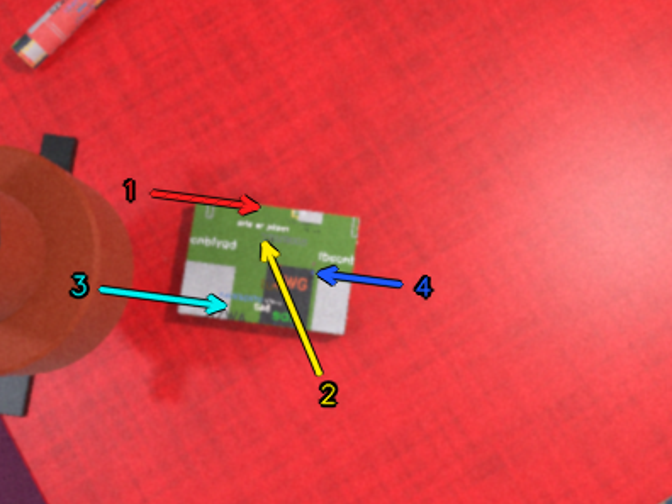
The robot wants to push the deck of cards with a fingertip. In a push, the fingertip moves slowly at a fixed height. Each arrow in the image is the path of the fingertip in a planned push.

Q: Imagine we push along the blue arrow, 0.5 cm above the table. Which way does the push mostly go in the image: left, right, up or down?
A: left

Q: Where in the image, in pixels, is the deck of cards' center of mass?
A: (271, 266)

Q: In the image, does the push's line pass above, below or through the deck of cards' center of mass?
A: Through it

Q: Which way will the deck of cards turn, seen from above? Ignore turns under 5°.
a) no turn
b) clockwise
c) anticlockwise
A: a
